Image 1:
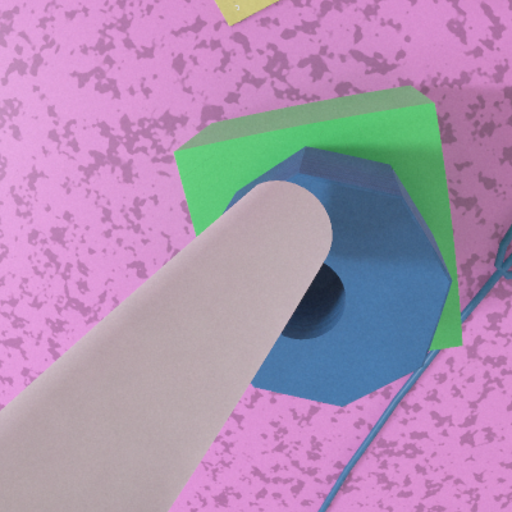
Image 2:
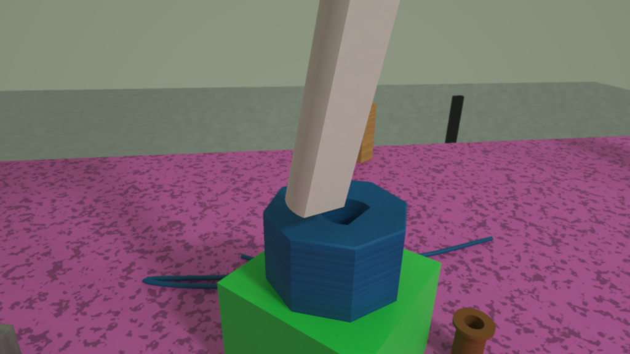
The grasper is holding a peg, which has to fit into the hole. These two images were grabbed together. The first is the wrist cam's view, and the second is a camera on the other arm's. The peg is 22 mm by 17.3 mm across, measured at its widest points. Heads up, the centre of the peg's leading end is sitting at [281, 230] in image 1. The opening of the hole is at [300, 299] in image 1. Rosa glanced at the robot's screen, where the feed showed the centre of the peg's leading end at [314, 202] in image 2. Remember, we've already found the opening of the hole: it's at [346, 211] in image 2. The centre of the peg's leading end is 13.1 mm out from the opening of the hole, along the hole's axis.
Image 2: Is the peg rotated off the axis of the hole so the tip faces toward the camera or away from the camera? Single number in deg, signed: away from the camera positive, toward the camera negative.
6
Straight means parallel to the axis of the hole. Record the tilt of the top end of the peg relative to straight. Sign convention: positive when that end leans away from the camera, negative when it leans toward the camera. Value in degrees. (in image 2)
-6°
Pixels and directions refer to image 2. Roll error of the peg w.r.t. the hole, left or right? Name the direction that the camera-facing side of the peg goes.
left
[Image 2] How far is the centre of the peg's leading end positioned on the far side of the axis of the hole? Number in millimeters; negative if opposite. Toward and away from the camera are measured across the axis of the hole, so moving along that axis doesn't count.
-17.9
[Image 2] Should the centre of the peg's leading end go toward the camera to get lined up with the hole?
no
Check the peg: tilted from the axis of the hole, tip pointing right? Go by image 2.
no
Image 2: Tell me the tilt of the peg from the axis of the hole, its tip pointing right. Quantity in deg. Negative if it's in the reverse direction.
-10
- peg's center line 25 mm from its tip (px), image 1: [241, 278]
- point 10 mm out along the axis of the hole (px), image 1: [297, 317]
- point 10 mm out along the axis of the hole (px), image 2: [347, 189]
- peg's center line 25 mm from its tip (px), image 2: [328, 142]
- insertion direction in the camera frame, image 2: [-0.02, 0.91, 0.41]
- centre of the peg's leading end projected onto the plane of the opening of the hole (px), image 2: [314, 232]
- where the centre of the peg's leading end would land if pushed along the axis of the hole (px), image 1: [286, 213]
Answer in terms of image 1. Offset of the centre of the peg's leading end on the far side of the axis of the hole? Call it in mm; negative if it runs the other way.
-20.6
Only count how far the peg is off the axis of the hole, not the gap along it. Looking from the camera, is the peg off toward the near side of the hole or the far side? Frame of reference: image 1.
Near side
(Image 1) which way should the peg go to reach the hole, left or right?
right
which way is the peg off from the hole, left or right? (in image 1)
left
